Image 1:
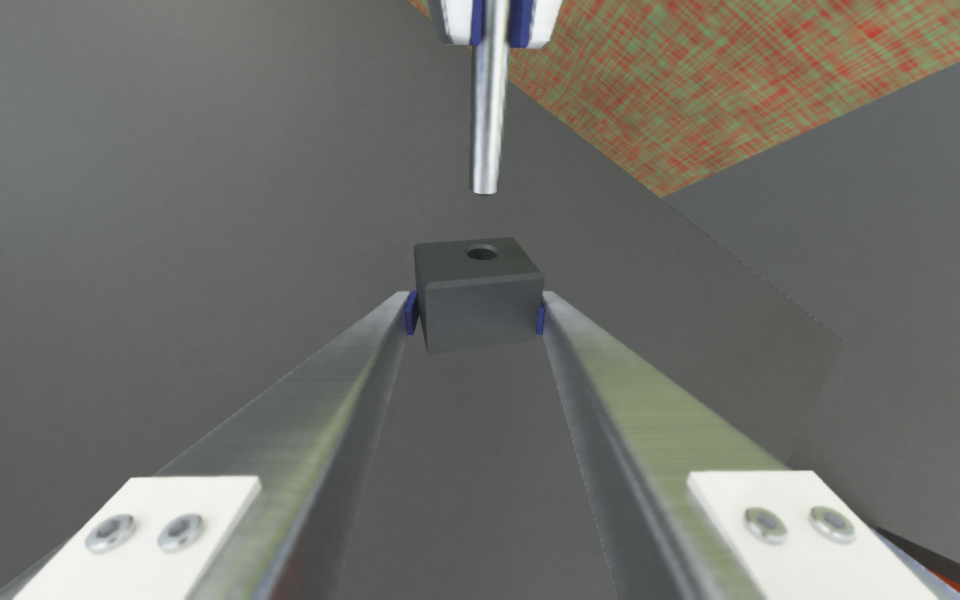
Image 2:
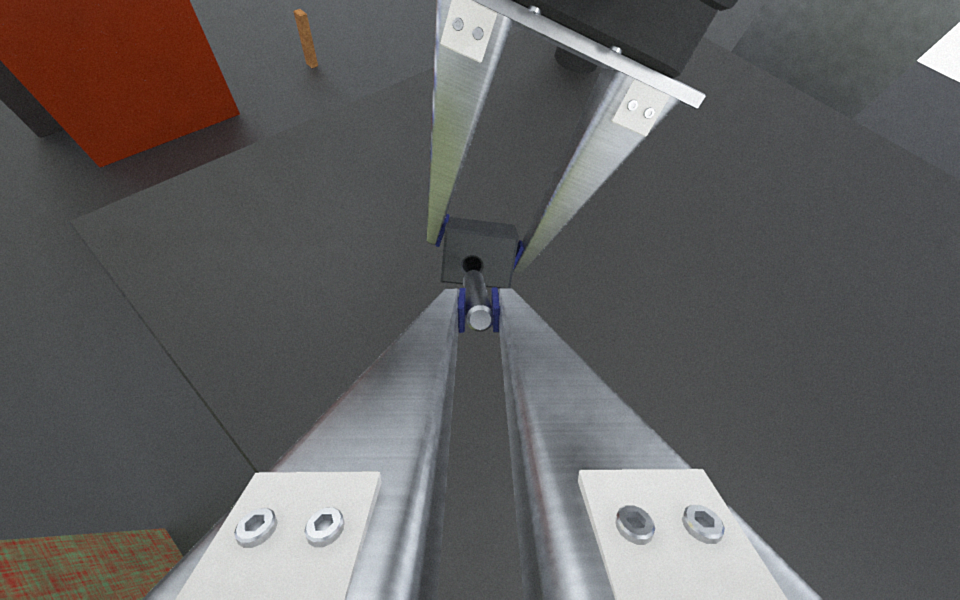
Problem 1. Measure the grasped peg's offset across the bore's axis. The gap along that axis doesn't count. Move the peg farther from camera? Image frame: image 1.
Yes
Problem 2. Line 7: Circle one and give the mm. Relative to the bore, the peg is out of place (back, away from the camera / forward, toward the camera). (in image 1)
Forward, toward the camera, 1.4 mm
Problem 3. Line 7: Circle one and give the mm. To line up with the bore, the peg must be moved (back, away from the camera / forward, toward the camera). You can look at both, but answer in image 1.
Back, away from the camera, 1.4 mm
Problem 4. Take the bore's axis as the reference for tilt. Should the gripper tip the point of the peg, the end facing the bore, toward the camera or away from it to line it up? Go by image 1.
Toward the camera
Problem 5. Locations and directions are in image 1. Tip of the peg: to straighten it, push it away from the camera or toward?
Toward
